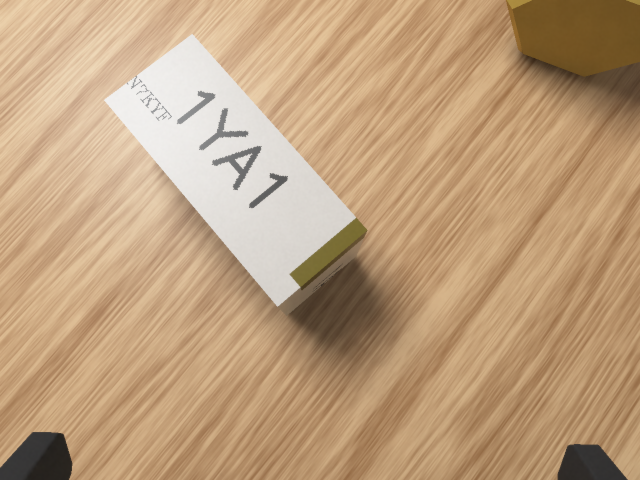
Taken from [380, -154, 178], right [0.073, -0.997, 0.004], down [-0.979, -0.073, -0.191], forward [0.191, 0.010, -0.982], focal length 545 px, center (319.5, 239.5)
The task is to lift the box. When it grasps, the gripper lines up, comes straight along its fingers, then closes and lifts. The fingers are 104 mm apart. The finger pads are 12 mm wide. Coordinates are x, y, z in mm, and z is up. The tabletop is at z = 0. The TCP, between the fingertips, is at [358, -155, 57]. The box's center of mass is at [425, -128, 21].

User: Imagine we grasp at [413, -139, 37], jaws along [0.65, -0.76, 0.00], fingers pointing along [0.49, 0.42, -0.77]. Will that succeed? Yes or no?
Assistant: Yes
